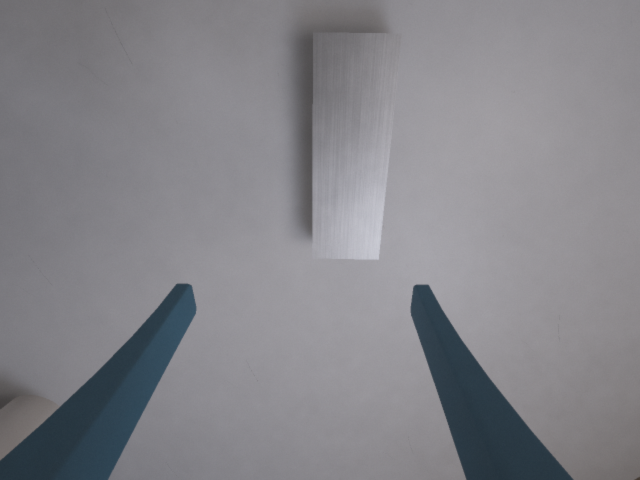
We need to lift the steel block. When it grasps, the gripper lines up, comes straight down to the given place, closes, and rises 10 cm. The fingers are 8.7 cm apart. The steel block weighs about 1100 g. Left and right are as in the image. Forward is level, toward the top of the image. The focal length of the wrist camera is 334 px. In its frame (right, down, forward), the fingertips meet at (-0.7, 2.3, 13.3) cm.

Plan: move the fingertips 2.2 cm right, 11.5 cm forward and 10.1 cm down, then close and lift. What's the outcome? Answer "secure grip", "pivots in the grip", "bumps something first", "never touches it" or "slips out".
never touches it

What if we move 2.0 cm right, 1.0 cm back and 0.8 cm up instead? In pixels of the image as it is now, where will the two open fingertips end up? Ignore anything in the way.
(242, 329) and (465, 331)

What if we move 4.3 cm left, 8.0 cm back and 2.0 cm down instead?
(154, 391) and (309, 393)

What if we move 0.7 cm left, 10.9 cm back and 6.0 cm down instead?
(240, 373) and (364, 374)
